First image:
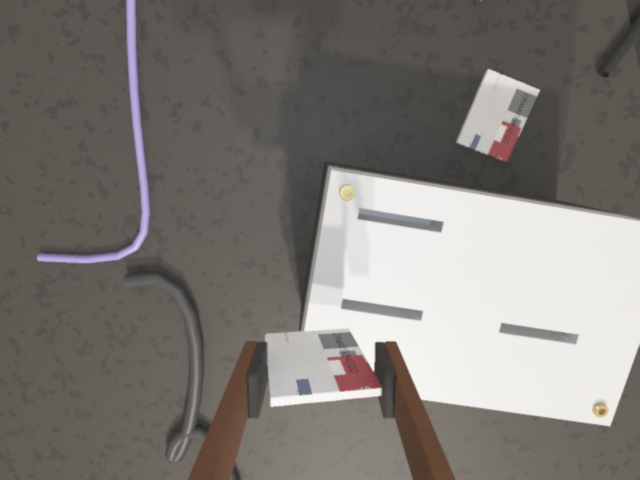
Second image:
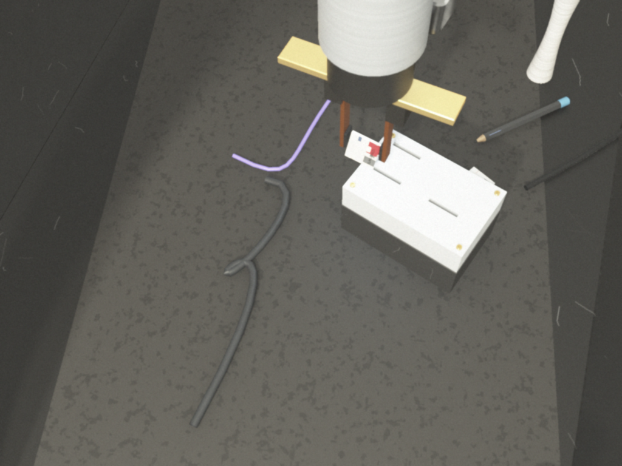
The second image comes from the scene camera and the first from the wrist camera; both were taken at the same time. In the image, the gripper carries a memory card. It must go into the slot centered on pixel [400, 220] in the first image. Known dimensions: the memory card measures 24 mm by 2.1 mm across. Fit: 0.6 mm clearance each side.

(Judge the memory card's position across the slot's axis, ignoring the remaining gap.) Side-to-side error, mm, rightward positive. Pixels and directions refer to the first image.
-35.4 mm
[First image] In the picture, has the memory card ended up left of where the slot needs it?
Yes
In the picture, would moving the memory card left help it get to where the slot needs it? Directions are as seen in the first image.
No
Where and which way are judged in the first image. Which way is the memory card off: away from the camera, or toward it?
away
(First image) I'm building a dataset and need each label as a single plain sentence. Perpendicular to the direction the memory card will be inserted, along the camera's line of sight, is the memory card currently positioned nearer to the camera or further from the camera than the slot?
It is positioned further from the camera.
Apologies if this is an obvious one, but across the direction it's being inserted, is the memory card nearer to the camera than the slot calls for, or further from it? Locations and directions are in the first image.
further
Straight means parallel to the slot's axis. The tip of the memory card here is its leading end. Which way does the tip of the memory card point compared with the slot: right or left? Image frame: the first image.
Left
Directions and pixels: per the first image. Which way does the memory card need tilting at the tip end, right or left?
Right
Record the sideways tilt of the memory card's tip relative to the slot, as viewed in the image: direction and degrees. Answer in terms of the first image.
Left, 9°
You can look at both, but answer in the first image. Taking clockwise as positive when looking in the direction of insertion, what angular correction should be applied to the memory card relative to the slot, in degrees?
9°
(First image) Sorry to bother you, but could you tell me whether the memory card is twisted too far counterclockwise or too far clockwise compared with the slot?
Counterclockwise
